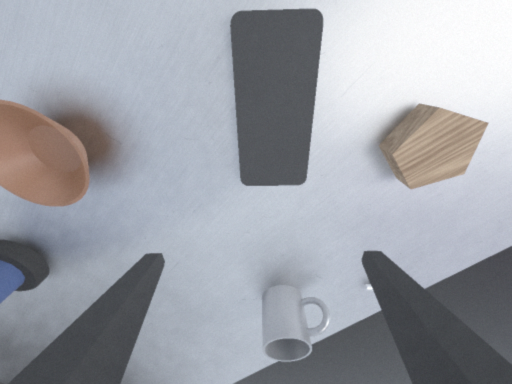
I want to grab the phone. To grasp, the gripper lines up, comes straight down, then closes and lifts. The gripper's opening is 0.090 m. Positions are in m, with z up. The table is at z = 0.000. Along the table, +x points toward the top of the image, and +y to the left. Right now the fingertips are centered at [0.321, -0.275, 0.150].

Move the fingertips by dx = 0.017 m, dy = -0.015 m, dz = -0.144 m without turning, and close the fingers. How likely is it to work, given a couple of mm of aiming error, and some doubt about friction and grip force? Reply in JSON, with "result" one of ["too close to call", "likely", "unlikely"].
{"result": "too close to call"}

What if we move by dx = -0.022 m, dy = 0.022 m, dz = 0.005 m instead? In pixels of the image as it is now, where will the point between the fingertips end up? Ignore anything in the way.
[216, 295]

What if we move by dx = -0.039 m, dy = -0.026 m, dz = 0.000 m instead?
[309, 308]

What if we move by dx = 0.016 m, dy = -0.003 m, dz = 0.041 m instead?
[279, 339]

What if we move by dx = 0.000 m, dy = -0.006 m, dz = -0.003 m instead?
[273, 252]
